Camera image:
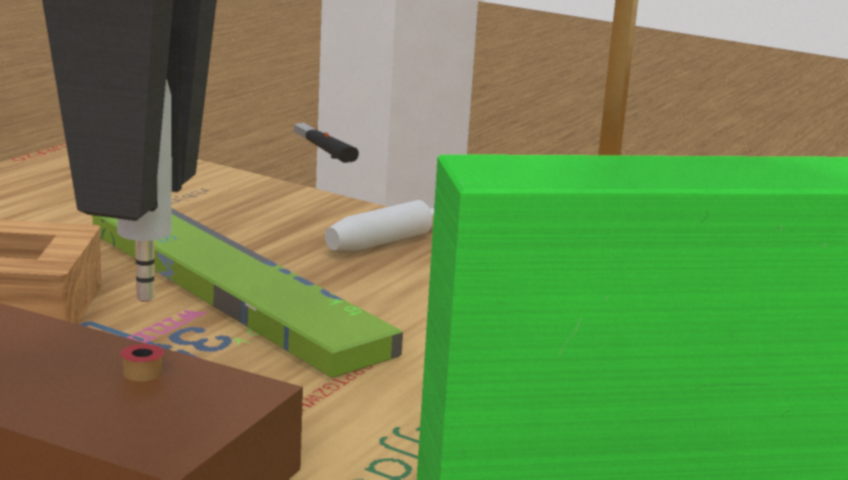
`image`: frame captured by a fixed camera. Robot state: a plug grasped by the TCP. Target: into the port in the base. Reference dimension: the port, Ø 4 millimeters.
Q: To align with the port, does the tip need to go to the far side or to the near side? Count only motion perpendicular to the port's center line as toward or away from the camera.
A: Near side
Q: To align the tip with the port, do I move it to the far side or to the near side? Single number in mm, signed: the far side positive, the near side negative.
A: -6.5
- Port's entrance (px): [142, 352]
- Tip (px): [145, 299]
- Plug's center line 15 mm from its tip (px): [144, 226]
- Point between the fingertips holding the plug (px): [139, 197]
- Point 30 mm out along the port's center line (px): [139, 204]
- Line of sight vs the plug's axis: 67°
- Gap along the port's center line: 8.2 mm
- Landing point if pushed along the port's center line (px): [146, 338]
